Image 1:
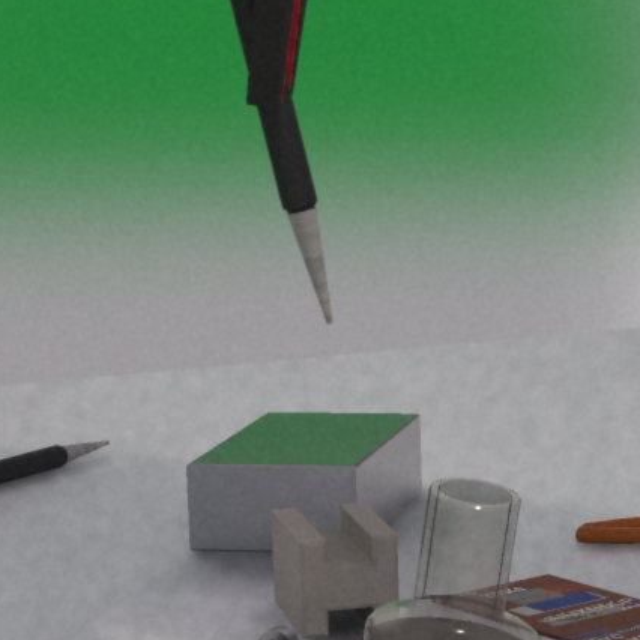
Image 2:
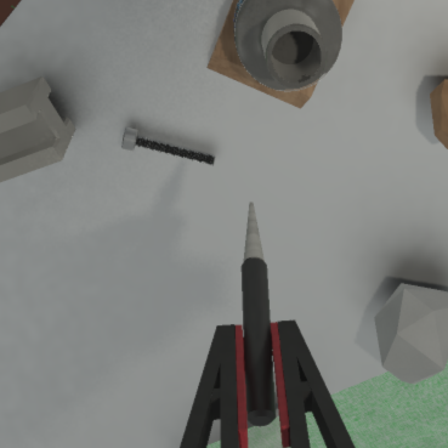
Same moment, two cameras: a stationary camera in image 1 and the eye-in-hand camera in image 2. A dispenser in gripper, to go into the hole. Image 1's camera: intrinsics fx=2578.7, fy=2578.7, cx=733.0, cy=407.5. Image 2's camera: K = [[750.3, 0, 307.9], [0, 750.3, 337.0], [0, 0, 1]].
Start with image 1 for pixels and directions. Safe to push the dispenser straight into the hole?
Not yet. Tilt the dispenser's back end 21.1° right and 3.1° towards the camera, pivoting on its leading end. Move the dispenser 29.5 mm right and 17.0 mm towards the camera. Then guide it straight in.
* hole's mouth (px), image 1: [475, 492]
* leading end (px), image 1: [329, 323]
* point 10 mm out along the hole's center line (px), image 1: [483, 438]
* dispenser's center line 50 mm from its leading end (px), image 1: [261, 48]
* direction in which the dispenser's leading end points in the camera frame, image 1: [0.20, 0.95, 0.23]
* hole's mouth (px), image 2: [296, 57]
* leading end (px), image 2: [251, 203]
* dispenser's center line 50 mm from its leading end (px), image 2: [258, 363]
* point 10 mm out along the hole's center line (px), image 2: [299, 66]
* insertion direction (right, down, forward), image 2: [-0.10, -0.54, 0.84]
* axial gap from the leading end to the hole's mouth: 22.4 mm
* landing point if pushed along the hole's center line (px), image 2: [248, 172]
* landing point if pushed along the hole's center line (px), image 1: [314, 442]
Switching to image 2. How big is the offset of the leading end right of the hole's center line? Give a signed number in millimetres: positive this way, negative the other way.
-18.7
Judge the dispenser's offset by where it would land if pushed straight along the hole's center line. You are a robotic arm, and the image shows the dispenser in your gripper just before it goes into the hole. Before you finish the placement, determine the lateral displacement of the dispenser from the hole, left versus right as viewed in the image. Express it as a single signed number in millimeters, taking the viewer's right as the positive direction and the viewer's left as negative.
-18.7 mm
